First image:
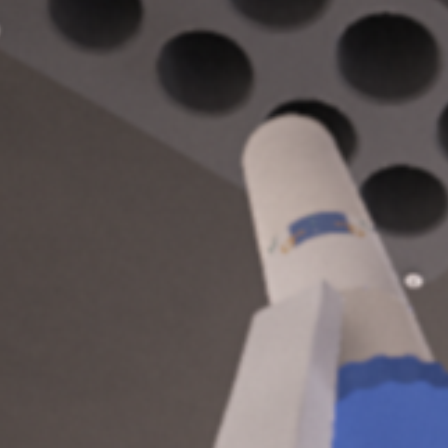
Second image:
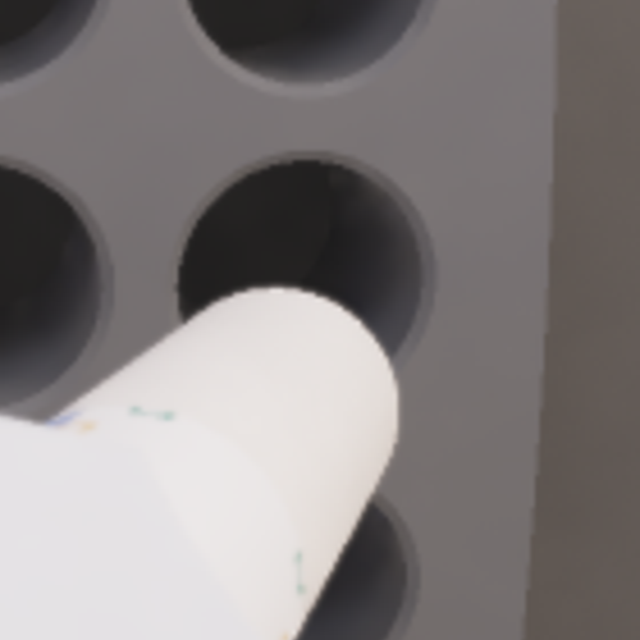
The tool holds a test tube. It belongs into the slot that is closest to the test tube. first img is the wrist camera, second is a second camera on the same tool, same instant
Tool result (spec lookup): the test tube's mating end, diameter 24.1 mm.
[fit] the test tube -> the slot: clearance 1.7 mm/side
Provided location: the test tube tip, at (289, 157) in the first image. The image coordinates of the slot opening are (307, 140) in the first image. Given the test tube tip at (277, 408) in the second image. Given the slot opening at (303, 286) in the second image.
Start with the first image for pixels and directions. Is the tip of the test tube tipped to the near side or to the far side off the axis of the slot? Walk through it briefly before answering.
Tip at (289, 157)
50 mm back along its center line: (320, 252)
If it were straight, that would be at (260, 300)
The difference has a component of 46.9 px to the near side
At about 3.24 px/mm, that's 46.9 / 3.24 = 14.5 mm
Its tail end leans asin(14.5 / 50) = 17° that way, so its tip points to the far side
Answer: Far side

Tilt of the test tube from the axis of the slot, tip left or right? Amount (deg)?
12° left

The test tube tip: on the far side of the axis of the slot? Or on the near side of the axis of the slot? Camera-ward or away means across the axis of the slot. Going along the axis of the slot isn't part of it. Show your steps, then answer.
The first image: tip at (289, 157), slot at (307, 140)
The second image: tip at (277, 408), slot at (303, 286)
Let g be the gap along the axis, d the offset away from the first image's camera, and s the offset to the right in the first image
s ≈ -3.9 mm
In the first image it looks 5.4 mm out along the axis: 0.6 g + 0.8 d + 0.01 s = 5.4
In the second image it looks -9.8 mm across the axis (right is positive): 0.96 d + 0.27 s = -9.8
Solving: g = 21.2 mm, d = -9.1 mm
Answer: Near side

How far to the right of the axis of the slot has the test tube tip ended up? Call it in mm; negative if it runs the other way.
-3.9
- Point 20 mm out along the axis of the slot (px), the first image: (299, 184)
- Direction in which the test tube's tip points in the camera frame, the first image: [-0.15, -0.59, 0.79]
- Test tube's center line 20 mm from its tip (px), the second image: (235, 456)
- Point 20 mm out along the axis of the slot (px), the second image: (342, 329)
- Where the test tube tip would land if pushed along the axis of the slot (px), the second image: (243, 356)
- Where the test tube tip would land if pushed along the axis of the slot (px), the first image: (299, 112)

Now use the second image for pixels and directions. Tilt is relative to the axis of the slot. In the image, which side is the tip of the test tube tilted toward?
Right
